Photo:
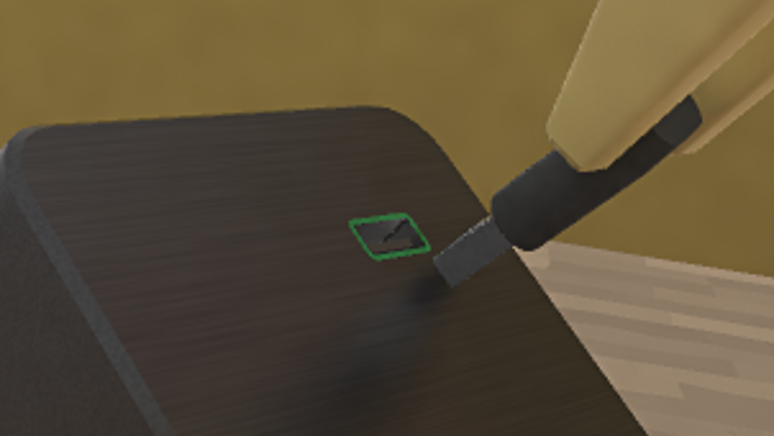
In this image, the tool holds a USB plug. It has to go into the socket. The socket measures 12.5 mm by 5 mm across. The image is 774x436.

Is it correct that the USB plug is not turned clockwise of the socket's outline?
Yes
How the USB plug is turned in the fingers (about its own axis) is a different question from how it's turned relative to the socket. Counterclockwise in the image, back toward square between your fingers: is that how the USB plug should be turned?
No
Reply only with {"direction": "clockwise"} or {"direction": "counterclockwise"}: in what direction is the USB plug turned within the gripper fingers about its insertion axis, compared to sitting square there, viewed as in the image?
{"direction": "counterclockwise"}
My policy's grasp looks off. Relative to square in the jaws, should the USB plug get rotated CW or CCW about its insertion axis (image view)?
CW
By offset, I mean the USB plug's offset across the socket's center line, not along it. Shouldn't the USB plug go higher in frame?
Yes
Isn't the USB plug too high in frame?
No
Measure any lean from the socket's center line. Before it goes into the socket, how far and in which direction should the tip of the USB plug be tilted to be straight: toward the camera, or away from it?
4° toward the camera
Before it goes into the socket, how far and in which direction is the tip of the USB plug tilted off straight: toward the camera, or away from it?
4° away from the camera
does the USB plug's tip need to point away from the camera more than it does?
no
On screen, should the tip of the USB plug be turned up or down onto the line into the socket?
down
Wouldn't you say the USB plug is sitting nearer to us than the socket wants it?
No
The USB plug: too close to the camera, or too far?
Too far
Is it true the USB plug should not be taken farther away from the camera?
Yes
